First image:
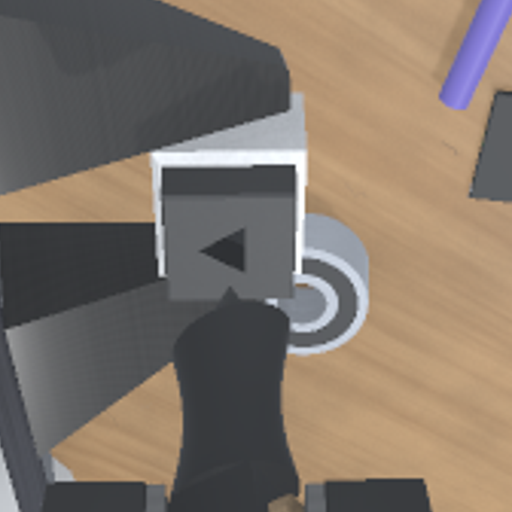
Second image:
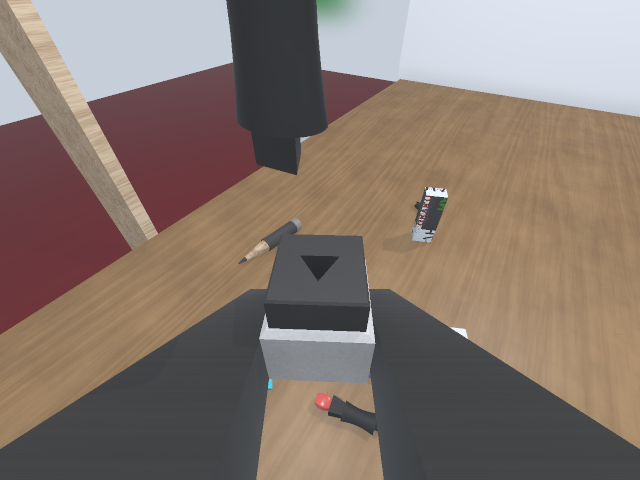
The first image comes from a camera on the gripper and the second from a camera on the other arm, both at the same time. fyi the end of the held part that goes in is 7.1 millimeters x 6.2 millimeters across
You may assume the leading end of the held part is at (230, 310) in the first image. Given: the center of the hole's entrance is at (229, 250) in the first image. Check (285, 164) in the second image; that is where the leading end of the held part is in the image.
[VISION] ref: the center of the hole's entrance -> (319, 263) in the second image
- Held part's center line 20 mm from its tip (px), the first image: (231, 422)
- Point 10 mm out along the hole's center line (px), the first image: (230, 296)
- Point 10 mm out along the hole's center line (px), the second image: (318, 218)
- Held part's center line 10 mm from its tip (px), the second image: (277, 85)
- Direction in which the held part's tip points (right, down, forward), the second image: [0.01, 0.78, 0.62]
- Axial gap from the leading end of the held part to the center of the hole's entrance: 19 mm
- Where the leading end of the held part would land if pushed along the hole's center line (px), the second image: (293, 262)
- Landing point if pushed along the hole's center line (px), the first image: (230, 221)
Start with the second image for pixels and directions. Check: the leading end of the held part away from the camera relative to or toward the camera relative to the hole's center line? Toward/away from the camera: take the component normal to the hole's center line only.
Away
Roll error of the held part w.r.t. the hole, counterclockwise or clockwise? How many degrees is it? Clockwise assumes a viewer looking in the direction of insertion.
32 degrees counterclockwise
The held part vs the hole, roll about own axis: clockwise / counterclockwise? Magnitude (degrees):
32 degrees counterclockwise
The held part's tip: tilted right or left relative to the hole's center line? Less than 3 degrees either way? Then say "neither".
neither
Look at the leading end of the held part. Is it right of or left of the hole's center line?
Left
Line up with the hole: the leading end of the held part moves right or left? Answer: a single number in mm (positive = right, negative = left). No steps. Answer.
5
